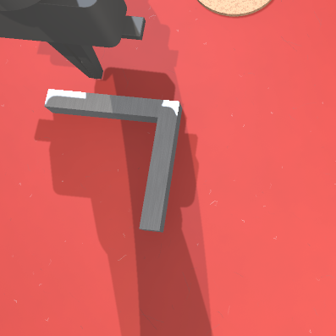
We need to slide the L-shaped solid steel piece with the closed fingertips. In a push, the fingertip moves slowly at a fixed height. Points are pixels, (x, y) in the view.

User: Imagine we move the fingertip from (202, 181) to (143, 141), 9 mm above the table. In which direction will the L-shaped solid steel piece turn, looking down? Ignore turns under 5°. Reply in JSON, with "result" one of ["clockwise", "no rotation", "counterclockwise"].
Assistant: {"result": "no rotation"}
